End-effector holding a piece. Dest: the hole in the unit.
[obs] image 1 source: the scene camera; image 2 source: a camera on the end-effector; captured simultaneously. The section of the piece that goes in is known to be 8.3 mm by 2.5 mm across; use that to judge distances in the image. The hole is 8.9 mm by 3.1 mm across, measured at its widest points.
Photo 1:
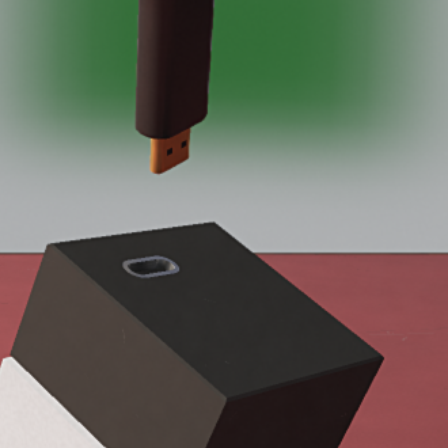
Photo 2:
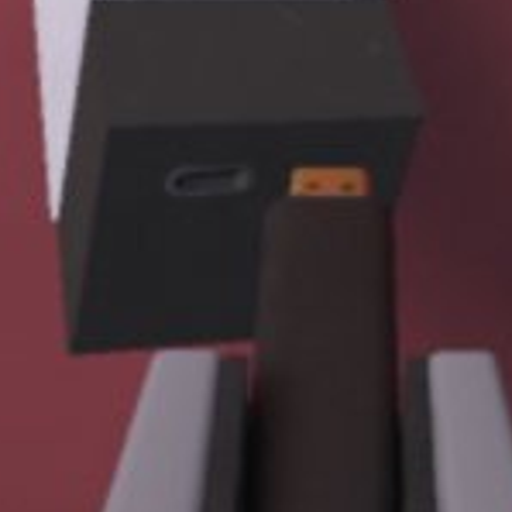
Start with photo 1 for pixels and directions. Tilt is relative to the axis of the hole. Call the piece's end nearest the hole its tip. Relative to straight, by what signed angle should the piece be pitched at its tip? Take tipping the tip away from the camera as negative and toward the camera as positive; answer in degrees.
+6°

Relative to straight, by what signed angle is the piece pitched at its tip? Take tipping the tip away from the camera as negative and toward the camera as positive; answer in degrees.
-6°

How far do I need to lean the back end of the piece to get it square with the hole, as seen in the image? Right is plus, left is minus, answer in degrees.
16°

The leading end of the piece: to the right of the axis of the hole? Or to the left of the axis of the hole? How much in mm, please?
3.0 mm left

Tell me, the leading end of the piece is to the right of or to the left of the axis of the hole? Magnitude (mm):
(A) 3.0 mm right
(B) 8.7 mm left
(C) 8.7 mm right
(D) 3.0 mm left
D

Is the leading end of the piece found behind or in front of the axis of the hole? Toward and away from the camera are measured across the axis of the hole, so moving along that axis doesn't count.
Behind

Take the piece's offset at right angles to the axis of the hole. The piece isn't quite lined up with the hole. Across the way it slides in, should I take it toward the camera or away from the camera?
toward

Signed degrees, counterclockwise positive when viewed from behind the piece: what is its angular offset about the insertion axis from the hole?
+9
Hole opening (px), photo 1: (151, 267)
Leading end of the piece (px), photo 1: (169, 164)
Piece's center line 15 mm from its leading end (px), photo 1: (173, 74)
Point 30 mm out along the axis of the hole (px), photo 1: (221, 86)
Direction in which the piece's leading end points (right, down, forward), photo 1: [-0.04, 0.80, 0.60]
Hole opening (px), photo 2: (211, 180)
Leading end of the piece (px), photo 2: (330, 176)
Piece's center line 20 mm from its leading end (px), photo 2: (327, 308)
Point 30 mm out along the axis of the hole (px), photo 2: (254, 414)
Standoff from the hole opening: 10.4 mm
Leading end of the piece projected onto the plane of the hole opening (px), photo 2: (311, 106)
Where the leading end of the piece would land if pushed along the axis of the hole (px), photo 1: (148, 221)
